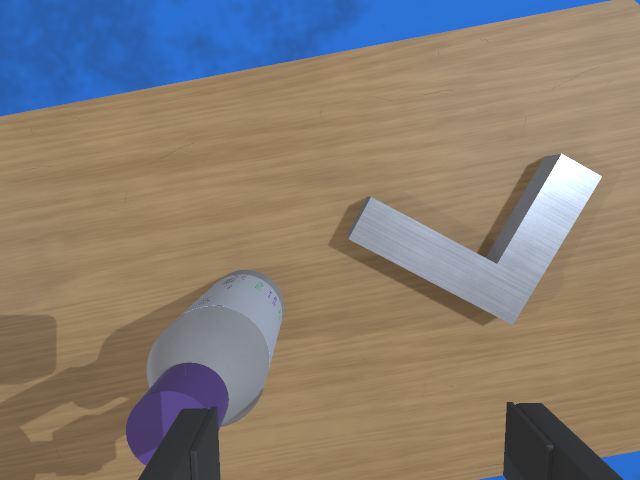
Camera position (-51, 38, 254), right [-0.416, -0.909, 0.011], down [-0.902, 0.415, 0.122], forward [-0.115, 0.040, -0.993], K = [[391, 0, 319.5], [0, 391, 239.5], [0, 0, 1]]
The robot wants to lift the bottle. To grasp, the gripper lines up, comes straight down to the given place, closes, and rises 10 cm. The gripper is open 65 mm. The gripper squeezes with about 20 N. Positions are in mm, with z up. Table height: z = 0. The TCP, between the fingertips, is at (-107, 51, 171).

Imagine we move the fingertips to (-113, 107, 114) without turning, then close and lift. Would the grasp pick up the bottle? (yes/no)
yes

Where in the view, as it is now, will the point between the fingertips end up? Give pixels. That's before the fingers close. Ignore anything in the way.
(217, 417)
